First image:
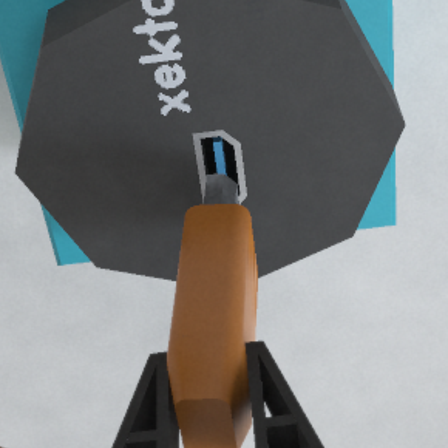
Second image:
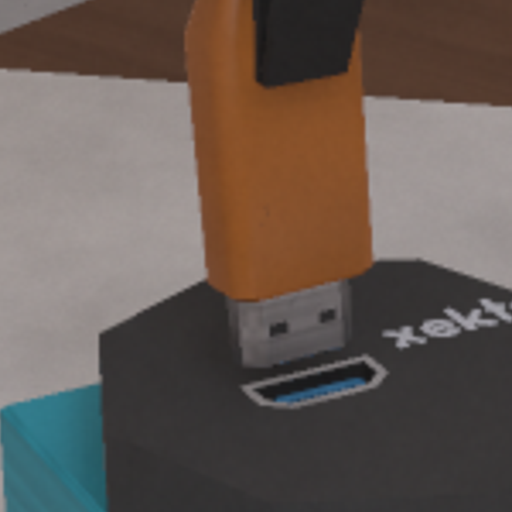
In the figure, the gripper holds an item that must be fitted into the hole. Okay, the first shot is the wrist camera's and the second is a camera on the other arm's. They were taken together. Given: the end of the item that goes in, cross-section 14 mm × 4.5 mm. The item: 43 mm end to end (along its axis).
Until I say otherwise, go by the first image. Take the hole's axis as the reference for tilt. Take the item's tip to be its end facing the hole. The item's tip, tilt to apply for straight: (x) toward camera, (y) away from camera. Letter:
y
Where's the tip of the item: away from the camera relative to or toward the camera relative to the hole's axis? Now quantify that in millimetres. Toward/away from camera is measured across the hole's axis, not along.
Away, 3 mm
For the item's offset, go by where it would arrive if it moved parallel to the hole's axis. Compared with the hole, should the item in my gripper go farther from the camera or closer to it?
It should go closer to the camera.
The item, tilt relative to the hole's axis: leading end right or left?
Right
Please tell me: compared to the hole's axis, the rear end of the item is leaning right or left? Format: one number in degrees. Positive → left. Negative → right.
7
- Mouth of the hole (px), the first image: (221, 172)
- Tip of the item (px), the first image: (225, 206)
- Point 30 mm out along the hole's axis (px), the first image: (233, 304)
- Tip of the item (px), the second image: (296, 352)
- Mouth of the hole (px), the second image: (319, 384)
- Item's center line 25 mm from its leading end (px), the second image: (279, 137)
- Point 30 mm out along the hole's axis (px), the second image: (322, 137)
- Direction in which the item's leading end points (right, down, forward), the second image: [0.09, 0.90, 0.43]
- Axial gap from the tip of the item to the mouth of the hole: 5 mm
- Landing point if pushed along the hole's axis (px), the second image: (296, 390)
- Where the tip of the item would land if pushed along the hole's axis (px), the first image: (224, 187)
